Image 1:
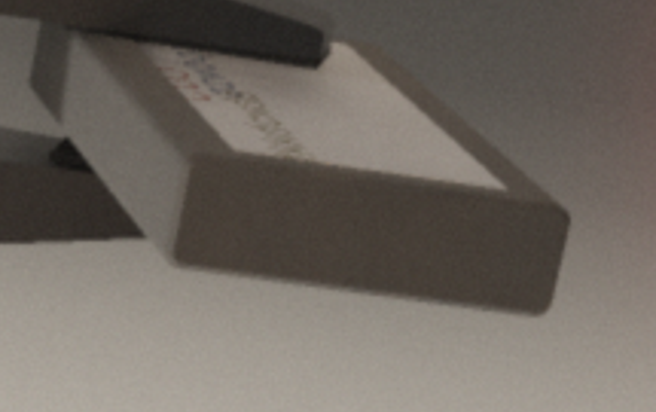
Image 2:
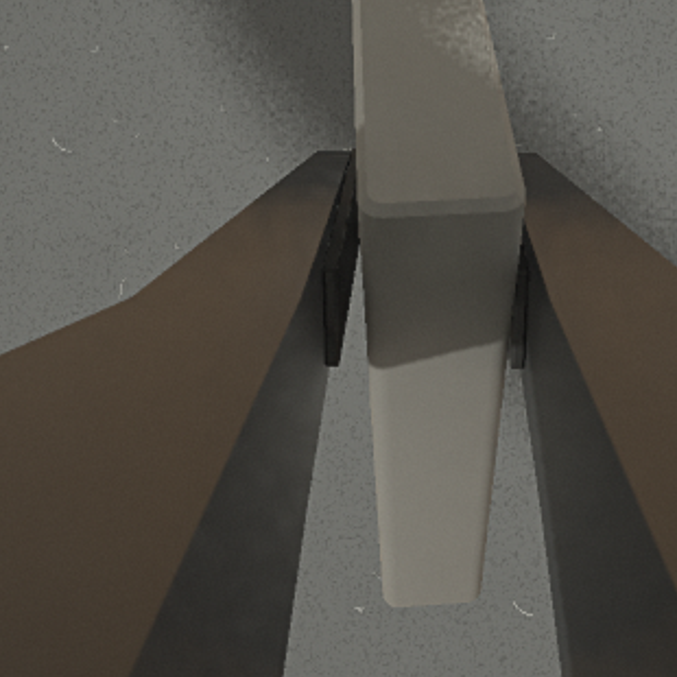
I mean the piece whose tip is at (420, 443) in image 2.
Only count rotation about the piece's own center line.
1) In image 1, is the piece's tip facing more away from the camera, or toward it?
toward
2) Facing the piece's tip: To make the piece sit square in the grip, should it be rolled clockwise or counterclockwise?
counterclockwise
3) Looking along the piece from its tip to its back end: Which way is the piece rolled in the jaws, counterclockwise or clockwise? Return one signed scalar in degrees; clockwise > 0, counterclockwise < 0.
+4.8
